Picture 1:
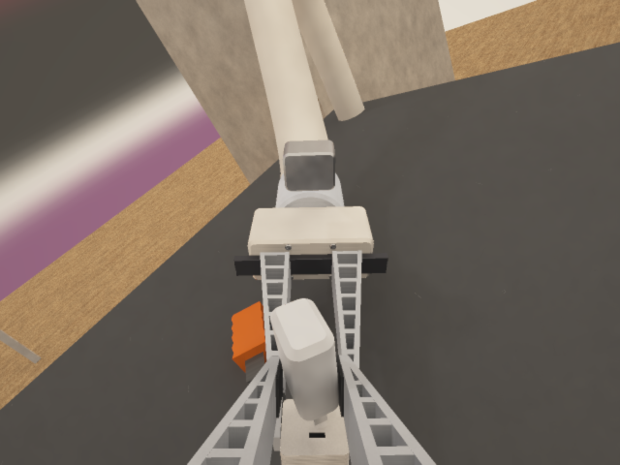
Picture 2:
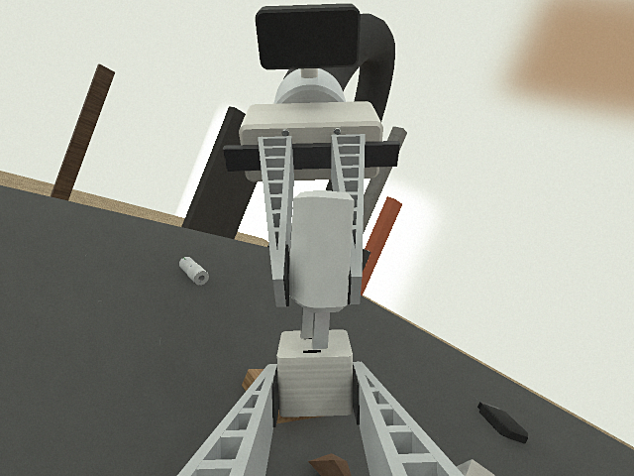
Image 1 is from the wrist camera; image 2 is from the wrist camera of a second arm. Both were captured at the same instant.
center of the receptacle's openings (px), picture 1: [316, 421]
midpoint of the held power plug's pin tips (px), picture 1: [315, 409]
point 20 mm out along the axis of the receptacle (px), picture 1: [316, 393]
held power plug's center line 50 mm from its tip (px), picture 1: [303, 341]
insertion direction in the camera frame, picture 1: [0.02, 0.86, 0.51]
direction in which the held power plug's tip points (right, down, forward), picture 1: [0.10, 0.81, 0.58]
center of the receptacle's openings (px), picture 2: [311, 344]
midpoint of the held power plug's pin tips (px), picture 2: [313, 343]
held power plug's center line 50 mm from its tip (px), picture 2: [321, 220]
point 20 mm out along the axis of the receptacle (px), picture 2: [310, 298]
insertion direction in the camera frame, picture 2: [0.02, 0.99, 0.14]
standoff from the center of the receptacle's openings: 2.5 mm
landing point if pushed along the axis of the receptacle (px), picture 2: [313, 349]
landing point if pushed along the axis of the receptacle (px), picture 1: [315, 412]
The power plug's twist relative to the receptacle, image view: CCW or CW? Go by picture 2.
CCW
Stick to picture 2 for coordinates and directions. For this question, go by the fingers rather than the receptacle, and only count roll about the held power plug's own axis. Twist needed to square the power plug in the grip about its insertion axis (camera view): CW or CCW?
CW
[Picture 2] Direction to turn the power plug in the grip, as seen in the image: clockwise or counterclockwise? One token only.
clockwise
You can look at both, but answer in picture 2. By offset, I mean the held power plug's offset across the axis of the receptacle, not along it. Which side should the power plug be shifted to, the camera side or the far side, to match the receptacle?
The far side, 4.3 mm.
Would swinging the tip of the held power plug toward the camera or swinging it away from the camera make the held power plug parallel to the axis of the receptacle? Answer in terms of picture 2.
away
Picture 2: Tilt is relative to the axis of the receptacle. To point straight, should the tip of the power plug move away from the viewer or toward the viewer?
away
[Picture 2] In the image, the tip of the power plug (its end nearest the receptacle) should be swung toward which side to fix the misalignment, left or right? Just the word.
right
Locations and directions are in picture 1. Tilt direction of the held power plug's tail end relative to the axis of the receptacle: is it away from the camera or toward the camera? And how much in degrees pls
toward, 5.0 deg
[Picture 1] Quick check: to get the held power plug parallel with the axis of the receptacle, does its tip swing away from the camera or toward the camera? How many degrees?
toward, 5.0 deg
